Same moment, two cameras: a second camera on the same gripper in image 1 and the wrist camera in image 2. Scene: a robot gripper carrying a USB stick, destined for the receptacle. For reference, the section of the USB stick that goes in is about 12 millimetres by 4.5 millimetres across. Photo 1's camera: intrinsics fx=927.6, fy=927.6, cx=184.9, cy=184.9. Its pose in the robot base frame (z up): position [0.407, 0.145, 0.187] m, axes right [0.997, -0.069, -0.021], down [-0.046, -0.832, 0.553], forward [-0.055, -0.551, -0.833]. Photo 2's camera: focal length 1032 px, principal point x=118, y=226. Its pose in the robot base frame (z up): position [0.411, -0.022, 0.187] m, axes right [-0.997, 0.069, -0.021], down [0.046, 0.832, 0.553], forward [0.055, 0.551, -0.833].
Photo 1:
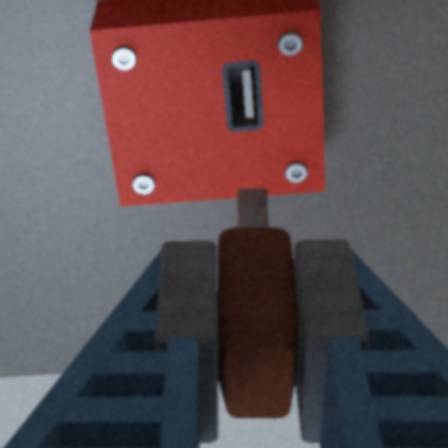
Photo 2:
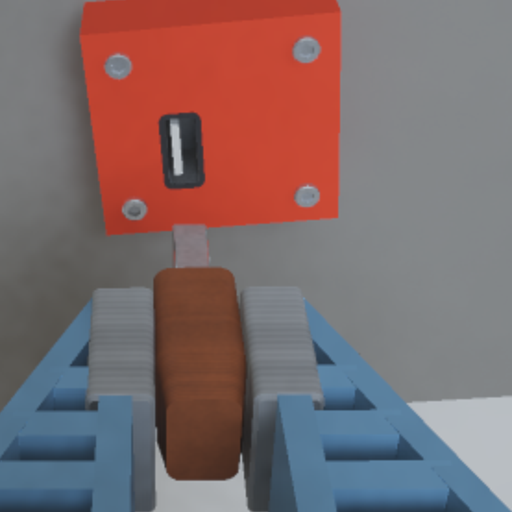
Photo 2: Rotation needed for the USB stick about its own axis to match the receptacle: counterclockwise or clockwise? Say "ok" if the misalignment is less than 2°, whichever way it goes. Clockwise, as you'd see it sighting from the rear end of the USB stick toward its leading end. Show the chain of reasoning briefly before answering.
Across its leading end, its midline runs from x=172, y=259 to x=205, y=259
Matched to the receptacle, that would run from x=172, y=261 to x=205, y=258
So it's rolled about 5° clockwise
Final answer: counterclockwise

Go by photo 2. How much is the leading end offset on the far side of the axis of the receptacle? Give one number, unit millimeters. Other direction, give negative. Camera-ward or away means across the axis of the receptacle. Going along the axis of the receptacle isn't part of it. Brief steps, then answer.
Photo 2: leading end at x=188, y=259, receptacle at x=182, y=151
Photo 1: leading end at x=251, y=219, receptacle at x=243, y=97
Let g be the gap along the axis, d the offset away from photo 2's camera, and s the offset to the right in photo 2
s ≈ 0.0 mm
In photo 2 it looks 14.9 mm out along the axis: 0.49 g + 0.87 d = 14.9
In photo 1 it looks 18.8 mm out along the axis: 0.47 g - 0.88 d = 18.8
Solving: g = 35.1 mm, d = -2.6 mm
Final answer: -2.6

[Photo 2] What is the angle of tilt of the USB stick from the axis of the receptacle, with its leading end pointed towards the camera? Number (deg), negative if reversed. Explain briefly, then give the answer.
If it were straight, the USB stick would be seen about 36° from end-on
It's seen about 36° from end-on
Its rear end leans 36 - 36 = 0°
Final answer: 0
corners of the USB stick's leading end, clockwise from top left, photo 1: x=236, y=187, x=266, y=187, x=265, y=250, x=236, y=250
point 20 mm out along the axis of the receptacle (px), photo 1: x=247, y=154
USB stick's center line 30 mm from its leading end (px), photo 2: x=201, y=412
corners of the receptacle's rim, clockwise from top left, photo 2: x=164, y=119, x=194, y=117, x=199, y=182, x=170, y=184
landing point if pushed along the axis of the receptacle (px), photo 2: x=181, y=137
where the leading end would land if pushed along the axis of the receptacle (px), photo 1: x=244, y=109
